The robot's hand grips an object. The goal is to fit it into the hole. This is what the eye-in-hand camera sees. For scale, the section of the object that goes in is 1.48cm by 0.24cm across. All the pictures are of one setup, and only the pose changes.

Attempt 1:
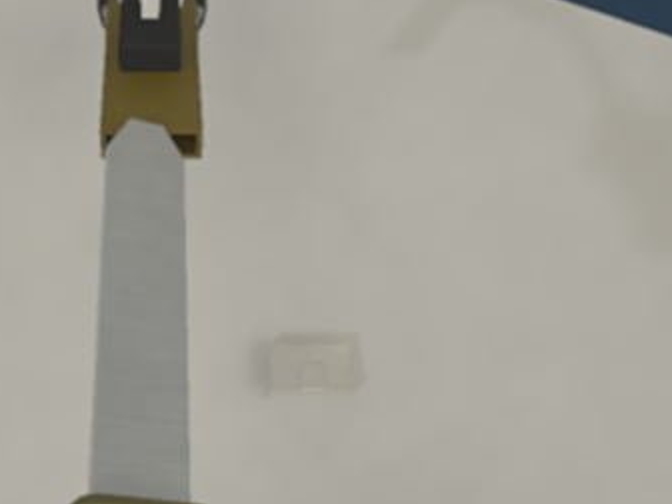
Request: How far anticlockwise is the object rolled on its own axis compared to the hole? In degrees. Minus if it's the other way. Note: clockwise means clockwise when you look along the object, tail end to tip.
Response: -19
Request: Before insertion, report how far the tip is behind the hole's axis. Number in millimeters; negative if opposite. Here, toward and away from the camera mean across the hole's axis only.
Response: -5.6
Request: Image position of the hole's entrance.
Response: [151, 144]
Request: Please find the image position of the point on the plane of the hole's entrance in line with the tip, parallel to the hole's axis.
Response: [145, 123]
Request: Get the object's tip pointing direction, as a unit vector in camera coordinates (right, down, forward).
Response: [-0.01, -0.82, 0.58]
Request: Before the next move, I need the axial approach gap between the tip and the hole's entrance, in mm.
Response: 0.3

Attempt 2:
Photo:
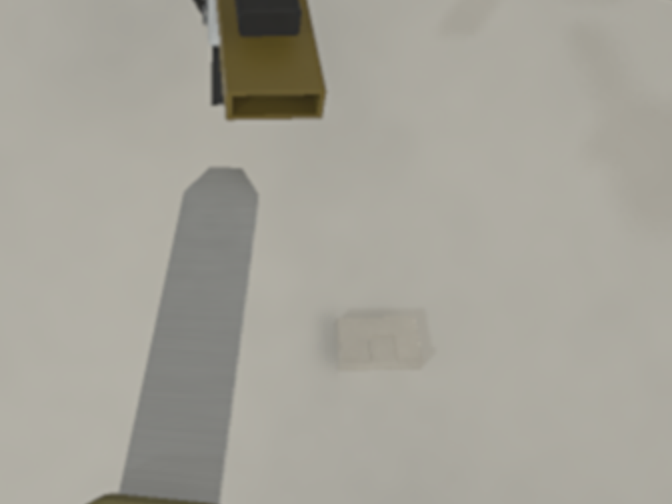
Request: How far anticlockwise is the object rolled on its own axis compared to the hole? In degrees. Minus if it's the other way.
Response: 6
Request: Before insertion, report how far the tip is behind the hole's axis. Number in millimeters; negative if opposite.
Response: 6.1
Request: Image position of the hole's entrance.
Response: [275, 105]
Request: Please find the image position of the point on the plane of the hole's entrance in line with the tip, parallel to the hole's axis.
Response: [223, 134]
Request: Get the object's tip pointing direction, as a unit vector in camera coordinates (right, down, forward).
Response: [0.15, -0.73, 0.67]
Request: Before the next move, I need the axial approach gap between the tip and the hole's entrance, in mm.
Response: 10.7

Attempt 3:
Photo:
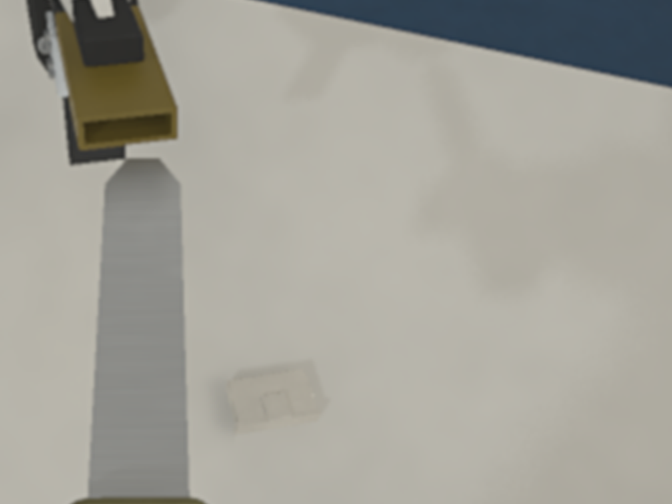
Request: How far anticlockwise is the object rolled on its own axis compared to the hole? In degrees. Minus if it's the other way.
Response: 0
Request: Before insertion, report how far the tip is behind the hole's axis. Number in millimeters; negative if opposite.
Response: 6.6
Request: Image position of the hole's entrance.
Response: [128, 128]
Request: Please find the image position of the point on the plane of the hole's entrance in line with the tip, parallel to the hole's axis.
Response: [141, 152]
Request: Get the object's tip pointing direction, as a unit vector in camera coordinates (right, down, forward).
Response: [-0.02, -0.75, 0.67]
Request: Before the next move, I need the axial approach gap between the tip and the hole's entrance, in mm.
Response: 2.5

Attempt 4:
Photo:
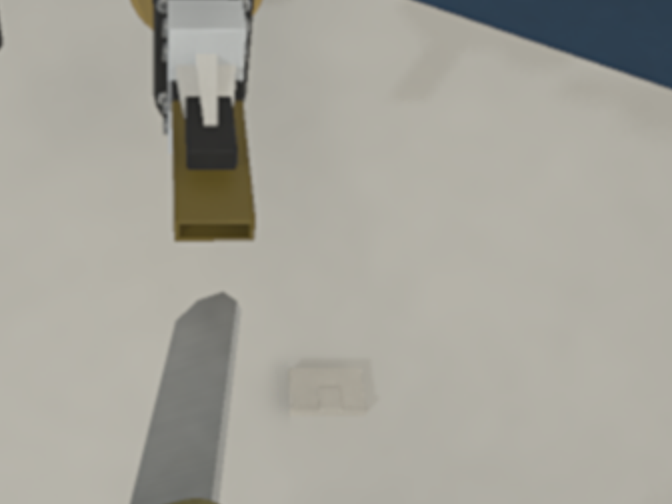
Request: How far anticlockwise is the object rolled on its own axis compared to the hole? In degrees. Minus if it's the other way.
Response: 26
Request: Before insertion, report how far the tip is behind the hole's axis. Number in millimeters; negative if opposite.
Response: -2.3
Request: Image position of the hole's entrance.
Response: [214, 231]
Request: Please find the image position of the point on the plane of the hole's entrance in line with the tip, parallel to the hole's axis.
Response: [207, 225]
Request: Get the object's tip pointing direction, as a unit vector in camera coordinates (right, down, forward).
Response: [0.12, -0.41, 0.90]
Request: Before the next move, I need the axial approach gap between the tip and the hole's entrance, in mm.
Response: 22.2

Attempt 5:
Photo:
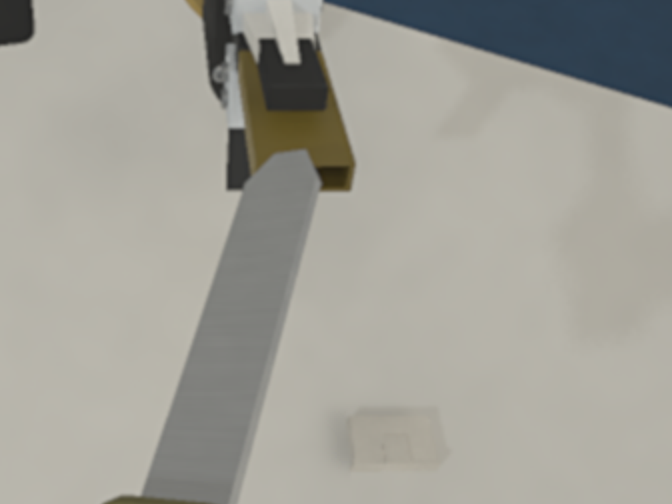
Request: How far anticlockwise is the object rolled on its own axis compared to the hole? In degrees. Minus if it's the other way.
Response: 27
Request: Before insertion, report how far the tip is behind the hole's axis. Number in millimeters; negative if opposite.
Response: -8.9
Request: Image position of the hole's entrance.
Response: [304, 177]
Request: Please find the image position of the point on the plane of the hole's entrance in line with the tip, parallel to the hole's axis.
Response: [289, 144]
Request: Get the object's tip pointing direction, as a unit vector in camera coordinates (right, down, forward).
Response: [0.29, -0.75, 0.59]
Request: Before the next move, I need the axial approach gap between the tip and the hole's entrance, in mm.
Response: 3.2
